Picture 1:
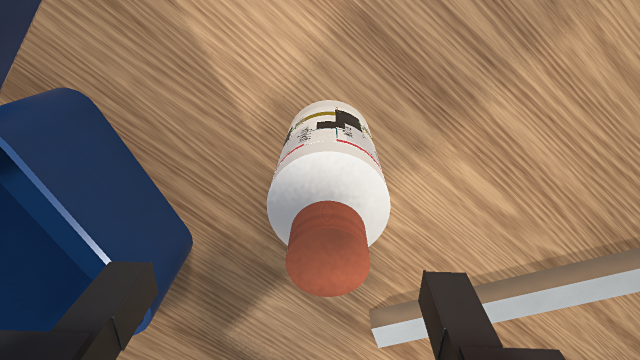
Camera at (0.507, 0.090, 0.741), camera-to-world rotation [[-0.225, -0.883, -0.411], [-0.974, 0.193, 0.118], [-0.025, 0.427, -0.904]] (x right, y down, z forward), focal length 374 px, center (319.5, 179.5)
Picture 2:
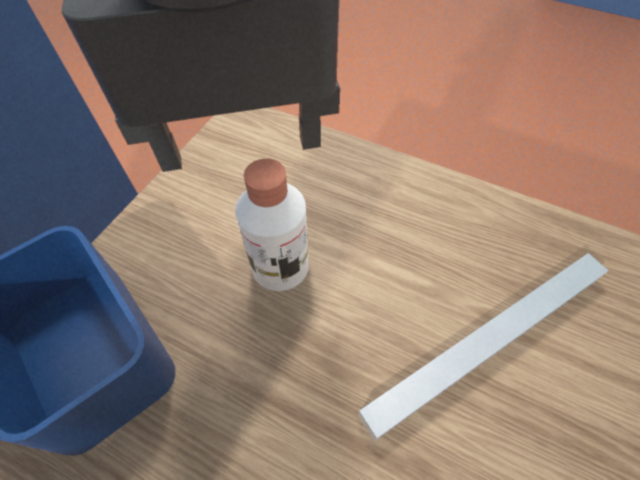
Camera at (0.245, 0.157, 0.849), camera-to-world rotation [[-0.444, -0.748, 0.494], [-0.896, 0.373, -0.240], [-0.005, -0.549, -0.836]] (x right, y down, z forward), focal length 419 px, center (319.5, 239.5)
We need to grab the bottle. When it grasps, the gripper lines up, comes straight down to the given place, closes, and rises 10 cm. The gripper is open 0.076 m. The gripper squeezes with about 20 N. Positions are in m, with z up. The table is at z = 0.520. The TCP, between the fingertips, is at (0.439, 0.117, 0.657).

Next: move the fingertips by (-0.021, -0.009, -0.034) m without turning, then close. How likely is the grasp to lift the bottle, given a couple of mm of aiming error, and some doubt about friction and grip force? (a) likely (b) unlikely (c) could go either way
c

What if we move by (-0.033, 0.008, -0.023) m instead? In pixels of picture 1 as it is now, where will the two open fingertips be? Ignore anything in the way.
(196, 307) and (396, 313)

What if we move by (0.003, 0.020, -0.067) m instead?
(175, 180) and (343, 185)
